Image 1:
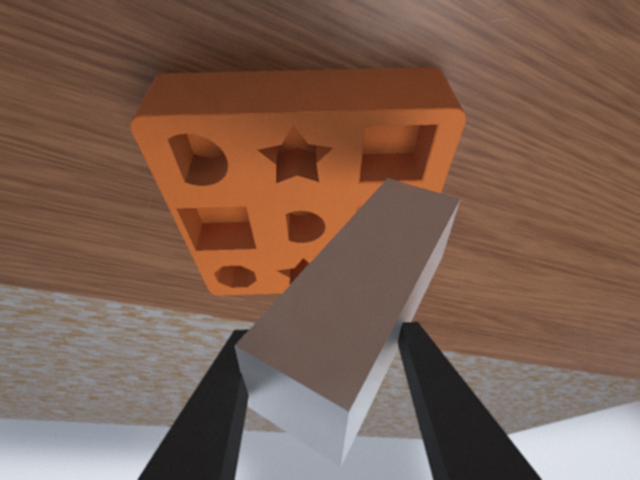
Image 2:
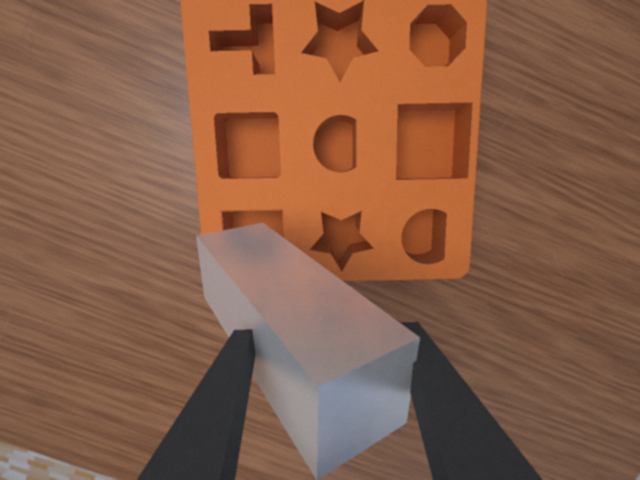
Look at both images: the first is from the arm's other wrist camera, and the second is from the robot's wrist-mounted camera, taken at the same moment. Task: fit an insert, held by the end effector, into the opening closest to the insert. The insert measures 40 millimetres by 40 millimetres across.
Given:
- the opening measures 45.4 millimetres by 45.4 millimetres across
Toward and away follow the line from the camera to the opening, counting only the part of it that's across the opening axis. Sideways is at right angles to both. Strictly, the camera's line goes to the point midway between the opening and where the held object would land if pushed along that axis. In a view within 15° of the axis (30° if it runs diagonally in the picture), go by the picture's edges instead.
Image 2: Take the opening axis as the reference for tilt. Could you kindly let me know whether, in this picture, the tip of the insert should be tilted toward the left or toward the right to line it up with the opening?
The tip should be tilted toward the right.

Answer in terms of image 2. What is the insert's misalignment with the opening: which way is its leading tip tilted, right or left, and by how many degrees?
Left, 32 degrees

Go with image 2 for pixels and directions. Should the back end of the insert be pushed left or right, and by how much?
Left, 32°

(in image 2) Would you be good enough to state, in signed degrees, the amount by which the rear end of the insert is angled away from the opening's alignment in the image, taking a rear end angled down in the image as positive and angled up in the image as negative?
+10°

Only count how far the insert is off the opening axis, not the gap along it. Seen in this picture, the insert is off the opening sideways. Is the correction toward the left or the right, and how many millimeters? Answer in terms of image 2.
Toward the right, 1 mm
